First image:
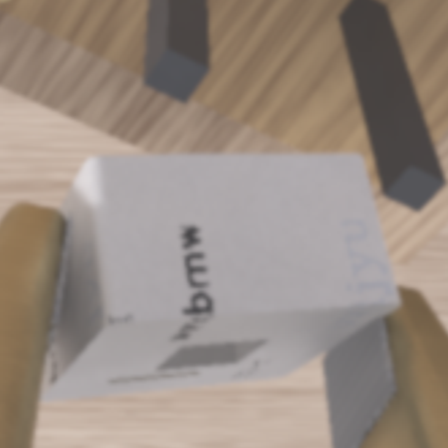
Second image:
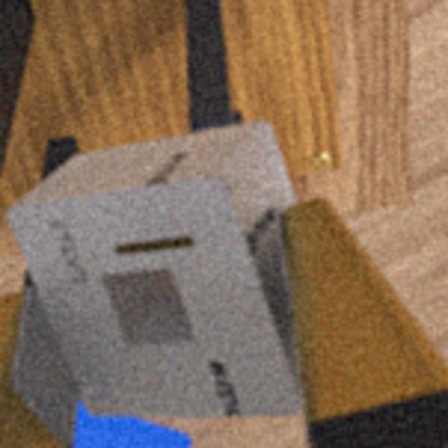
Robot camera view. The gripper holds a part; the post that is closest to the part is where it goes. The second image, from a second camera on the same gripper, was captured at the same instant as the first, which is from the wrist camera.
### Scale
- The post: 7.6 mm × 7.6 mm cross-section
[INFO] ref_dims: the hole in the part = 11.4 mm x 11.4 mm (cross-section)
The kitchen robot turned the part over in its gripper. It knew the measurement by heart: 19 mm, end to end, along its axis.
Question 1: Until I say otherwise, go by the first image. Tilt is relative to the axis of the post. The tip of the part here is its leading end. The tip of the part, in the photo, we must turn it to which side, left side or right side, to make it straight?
right

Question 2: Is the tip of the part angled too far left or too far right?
Too far left

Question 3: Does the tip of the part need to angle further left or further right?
Further right

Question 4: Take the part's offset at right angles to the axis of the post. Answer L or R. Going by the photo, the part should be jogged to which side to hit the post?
L

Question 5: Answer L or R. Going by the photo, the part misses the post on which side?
R

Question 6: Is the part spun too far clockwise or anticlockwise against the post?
anticlockwise

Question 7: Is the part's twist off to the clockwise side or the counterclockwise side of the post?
counterclockwise

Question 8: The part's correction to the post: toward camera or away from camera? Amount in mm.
Toward camera, 3.0 mm.

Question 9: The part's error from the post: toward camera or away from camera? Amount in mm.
Away from camera, 3.0 mm.

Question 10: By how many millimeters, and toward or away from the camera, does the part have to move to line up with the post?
3.0 mm toward the camera.

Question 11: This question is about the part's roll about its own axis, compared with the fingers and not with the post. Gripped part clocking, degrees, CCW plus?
-4°

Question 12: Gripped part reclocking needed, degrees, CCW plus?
+4°

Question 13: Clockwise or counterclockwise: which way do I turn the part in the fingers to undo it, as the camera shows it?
counterclockwise

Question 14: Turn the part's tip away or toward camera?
away

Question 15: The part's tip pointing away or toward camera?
toward
